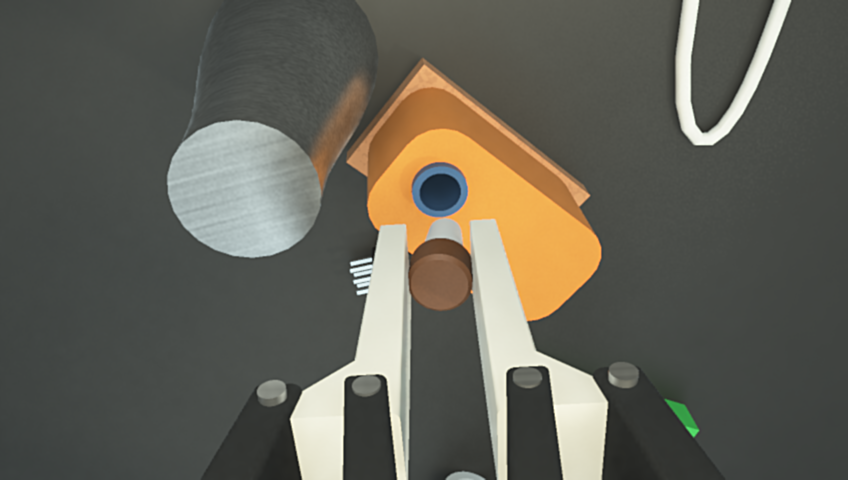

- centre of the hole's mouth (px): (440, 192)
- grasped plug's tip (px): (445, 233)
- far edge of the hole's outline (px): (443, 210)
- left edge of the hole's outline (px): (419, 196)
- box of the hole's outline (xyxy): [419, 173, 461, 211]
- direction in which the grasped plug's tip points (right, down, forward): [0.08, -0.45, 0.89]
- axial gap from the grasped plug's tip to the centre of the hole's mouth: 17 mm
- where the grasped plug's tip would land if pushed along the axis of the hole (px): (439, 205)

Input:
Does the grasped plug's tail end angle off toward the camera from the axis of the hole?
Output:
yes

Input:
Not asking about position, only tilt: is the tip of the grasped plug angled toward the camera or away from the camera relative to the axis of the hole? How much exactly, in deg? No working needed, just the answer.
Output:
away, 4°

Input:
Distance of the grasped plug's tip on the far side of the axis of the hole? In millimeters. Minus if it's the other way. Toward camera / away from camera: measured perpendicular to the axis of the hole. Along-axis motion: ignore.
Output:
4

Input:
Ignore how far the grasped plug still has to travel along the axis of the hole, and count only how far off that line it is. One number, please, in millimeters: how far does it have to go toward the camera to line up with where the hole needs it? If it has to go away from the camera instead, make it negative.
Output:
+4 mm

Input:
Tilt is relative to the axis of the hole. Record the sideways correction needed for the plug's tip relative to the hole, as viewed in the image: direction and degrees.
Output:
Left, 8°

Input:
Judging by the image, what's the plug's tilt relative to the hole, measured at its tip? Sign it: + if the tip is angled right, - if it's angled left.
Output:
8°
